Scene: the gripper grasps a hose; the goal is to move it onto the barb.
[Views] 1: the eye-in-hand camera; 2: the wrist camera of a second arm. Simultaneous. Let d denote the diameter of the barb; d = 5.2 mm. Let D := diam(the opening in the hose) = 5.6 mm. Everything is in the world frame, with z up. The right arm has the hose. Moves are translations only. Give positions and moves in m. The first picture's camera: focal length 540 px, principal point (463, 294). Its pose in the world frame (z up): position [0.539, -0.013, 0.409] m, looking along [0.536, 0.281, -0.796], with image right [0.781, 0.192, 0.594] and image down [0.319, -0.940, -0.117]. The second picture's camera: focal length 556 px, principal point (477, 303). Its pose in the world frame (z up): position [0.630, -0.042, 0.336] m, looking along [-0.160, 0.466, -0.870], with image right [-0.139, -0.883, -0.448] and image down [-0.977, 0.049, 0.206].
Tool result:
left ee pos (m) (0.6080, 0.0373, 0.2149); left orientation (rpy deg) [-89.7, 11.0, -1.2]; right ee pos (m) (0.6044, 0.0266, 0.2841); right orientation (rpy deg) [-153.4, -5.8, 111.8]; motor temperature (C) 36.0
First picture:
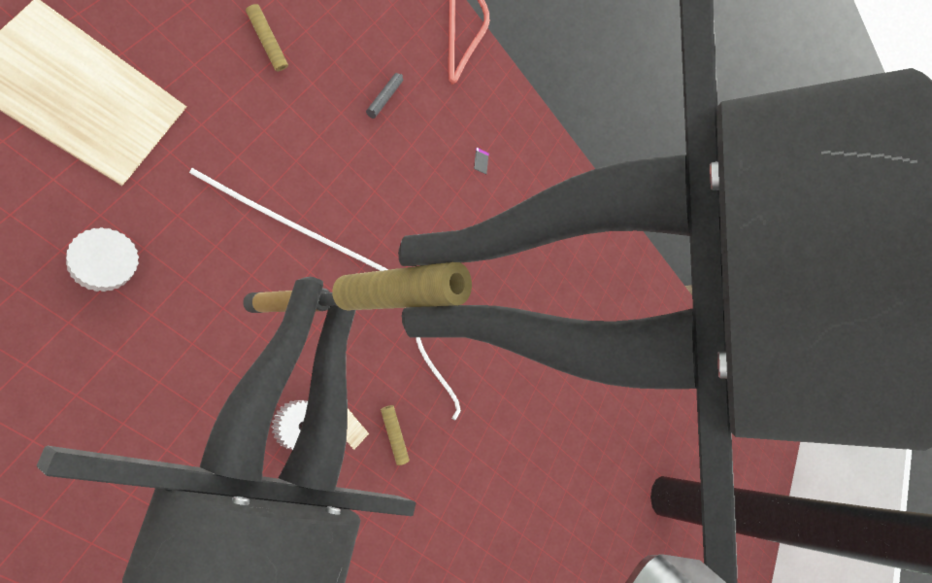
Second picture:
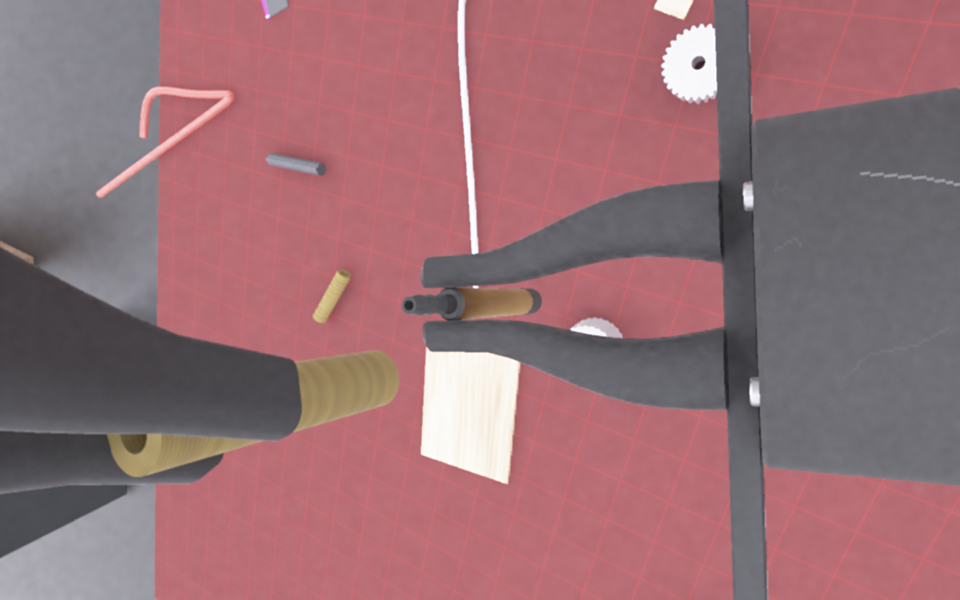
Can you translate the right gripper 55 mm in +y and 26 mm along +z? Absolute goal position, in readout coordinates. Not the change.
(0.6044, 0.0816, 0.3101)
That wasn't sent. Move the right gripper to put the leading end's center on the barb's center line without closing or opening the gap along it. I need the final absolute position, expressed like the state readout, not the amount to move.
(0.6184, 0.0302, 0.2815)
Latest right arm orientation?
[-153.4, -5.8, 111.8]
